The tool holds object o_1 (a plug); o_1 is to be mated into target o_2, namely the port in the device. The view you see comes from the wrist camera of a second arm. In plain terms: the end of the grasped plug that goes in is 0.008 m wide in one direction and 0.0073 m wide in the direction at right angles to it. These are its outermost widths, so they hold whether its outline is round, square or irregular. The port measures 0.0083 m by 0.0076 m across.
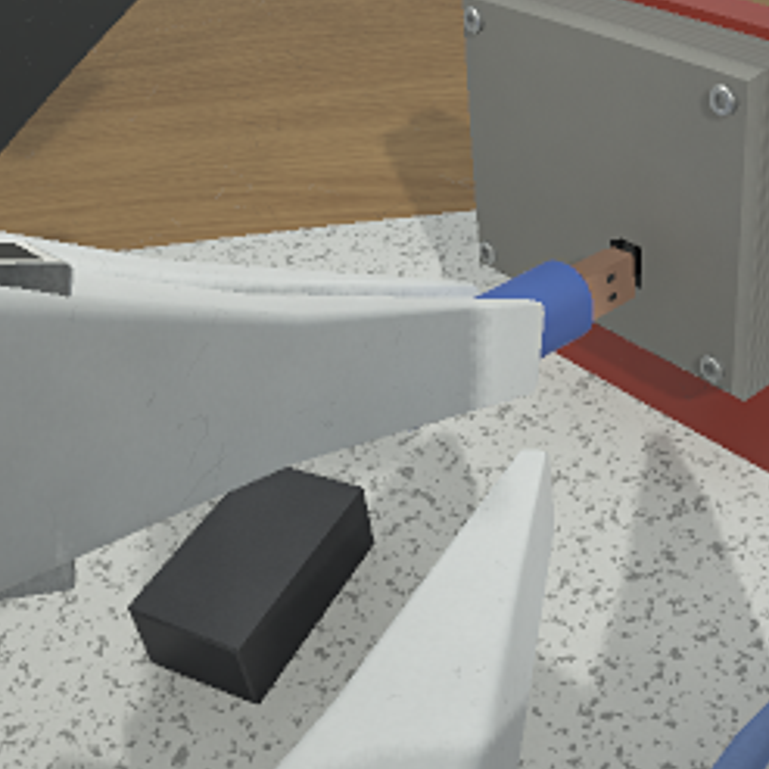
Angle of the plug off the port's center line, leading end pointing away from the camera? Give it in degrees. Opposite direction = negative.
+0.2
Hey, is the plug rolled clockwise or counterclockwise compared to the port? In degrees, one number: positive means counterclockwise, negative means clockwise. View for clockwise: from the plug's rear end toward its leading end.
+5.5
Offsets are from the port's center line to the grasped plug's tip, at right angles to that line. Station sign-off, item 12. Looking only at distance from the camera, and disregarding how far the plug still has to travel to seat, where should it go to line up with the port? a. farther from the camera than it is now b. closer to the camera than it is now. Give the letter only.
a
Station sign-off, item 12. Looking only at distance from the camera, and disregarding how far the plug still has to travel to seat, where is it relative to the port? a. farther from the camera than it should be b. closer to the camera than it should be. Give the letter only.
b
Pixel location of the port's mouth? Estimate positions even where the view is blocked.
[625, 261]
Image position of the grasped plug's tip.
[619, 269]
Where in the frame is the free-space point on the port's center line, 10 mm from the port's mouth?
[584, 282]
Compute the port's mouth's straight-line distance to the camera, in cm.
19.8 cm
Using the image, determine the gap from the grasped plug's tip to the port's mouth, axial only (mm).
5 mm
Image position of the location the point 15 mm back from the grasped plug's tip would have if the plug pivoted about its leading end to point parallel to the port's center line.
[554, 303]
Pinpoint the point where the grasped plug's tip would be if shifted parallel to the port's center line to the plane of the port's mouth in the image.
[640, 258]
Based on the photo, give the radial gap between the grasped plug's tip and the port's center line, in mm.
4 mm
